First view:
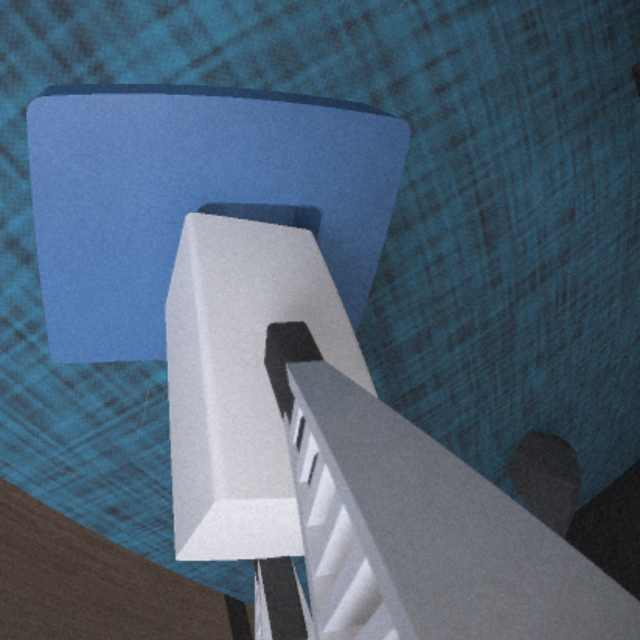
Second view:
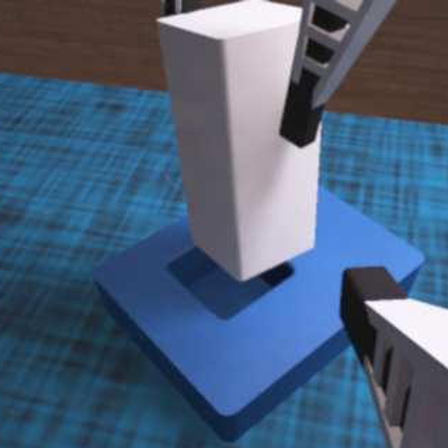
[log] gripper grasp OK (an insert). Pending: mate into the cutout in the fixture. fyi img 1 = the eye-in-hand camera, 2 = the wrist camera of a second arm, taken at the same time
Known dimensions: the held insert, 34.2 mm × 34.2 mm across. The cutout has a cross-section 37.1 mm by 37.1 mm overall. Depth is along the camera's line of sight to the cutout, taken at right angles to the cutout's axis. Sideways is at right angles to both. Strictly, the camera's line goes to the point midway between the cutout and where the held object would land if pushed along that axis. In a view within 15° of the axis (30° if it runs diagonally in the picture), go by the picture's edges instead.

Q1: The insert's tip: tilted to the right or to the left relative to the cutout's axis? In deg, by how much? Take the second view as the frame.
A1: 3° right
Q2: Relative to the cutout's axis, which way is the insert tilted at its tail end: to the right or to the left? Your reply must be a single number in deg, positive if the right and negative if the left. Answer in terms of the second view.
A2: -3
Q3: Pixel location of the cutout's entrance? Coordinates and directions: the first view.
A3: [256, 264]
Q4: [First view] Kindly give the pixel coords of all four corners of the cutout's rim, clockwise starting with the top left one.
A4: [199, 205], [324, 209], [301, 314], [190, 318]
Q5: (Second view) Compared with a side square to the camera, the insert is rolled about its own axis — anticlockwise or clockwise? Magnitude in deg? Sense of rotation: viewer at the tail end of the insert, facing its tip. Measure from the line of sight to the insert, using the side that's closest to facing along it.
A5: 34° anticlockwise
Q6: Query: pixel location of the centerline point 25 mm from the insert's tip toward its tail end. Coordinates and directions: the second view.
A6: [248, 180]
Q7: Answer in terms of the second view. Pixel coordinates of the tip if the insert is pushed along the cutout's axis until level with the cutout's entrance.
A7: [251, 260]
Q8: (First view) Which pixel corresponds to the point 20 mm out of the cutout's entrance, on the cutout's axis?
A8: [276, 302]
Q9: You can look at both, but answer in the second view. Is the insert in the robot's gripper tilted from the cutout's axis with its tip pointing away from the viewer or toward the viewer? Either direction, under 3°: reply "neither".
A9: Toward
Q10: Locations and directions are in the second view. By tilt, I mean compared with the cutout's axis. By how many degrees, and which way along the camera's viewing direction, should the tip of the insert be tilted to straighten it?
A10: 11° away from the camera
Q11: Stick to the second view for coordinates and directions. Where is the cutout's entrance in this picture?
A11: [229, 267]
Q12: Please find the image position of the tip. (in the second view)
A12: [251, 243]
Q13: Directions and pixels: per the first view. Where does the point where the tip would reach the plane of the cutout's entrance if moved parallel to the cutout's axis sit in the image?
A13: [228, 256]
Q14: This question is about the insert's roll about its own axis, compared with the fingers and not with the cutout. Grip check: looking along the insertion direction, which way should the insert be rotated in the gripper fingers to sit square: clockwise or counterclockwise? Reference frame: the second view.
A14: Counterclockwise
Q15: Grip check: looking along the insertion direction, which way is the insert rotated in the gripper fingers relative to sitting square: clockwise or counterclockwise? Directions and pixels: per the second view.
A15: Clockwise
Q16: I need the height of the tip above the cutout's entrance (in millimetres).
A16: 9
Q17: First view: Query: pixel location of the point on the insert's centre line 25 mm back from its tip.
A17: [250, 341]
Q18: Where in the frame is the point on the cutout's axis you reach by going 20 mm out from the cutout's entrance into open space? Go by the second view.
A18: [227, 228]
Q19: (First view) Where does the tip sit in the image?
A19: [236, 272]
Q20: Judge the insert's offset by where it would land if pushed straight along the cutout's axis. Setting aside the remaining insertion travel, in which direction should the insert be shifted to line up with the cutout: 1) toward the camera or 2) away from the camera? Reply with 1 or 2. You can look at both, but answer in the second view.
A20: 1
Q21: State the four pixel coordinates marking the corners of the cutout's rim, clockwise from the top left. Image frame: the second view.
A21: [162, 264], [234, 221], [296, 270], [223, 321]
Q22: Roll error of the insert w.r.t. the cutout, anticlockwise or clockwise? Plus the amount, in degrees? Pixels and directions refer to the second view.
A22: 6° clockwise
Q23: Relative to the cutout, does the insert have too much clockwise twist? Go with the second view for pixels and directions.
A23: Yes.
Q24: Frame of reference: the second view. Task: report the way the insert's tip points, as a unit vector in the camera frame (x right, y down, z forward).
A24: [0.06, 0.71, 0.70]
